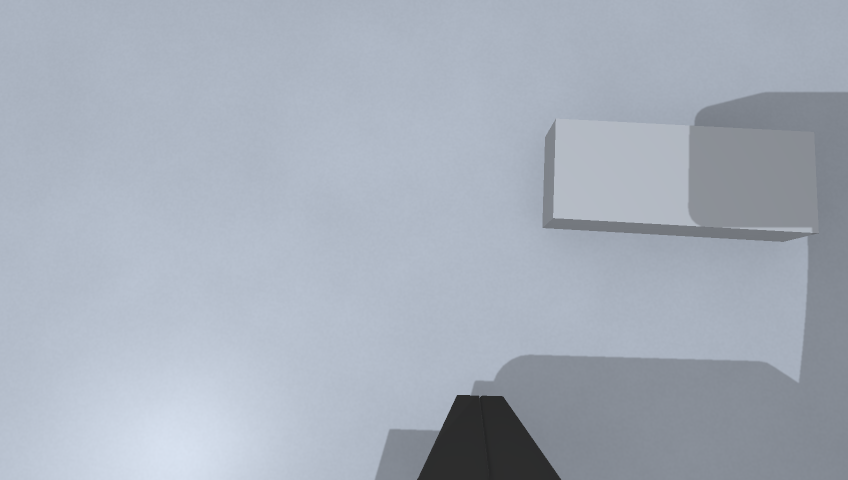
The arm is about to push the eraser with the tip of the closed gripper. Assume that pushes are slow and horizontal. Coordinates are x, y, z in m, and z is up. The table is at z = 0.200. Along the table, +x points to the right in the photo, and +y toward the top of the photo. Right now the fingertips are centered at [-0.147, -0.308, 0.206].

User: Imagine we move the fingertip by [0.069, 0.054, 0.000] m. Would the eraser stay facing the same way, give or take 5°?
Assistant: No

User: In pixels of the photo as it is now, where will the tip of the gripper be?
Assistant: [778, 162]

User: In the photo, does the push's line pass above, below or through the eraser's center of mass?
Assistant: Below it
